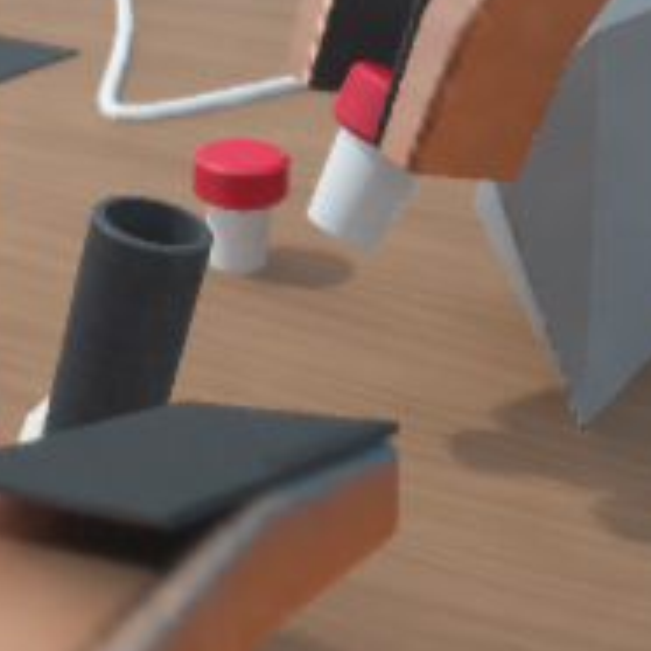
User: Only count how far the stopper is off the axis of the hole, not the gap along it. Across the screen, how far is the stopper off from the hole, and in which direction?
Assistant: 26.3 mm to the right
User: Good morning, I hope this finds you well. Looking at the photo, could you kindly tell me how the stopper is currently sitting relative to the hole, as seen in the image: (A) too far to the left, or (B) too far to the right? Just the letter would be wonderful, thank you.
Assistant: B
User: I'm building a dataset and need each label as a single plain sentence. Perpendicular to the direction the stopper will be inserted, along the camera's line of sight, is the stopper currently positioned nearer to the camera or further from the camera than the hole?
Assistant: It is positioned further from the camera.
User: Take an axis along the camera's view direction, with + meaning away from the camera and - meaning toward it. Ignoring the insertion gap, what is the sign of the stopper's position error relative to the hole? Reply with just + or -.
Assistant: +
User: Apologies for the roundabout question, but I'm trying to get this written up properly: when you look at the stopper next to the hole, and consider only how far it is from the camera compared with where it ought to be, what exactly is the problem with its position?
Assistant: It's too far from the camera
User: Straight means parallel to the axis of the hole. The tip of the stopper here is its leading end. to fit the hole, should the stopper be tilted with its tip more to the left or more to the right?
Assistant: right
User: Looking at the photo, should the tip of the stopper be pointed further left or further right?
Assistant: It should be pointed further right.
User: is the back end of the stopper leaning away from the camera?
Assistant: yes
